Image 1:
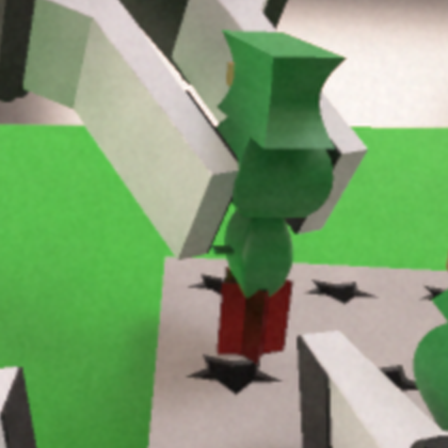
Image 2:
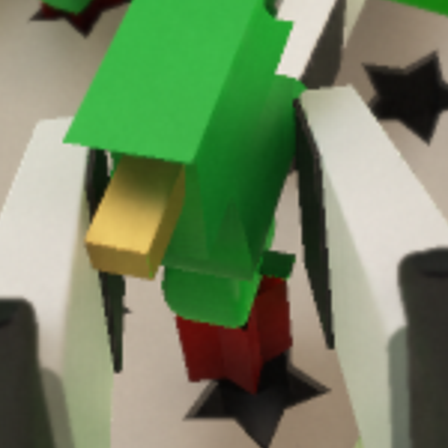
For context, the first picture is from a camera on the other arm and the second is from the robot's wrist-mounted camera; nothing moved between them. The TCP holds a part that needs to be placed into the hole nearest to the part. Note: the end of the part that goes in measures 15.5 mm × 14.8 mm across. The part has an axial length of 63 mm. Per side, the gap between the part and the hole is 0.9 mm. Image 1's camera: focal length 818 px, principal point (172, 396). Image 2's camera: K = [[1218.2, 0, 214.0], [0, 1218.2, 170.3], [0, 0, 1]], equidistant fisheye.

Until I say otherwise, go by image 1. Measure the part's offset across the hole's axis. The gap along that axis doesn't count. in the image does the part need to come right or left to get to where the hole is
left

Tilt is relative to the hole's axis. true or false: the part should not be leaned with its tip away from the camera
true

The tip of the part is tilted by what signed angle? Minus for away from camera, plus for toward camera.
-3°

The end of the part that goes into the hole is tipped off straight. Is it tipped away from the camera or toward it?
away

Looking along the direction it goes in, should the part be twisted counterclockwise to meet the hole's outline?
No.

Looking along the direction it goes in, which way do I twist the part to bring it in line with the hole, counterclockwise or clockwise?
Twist it 12° clockwise.

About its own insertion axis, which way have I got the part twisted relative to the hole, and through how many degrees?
Counterclockwise, through 12 degrees.
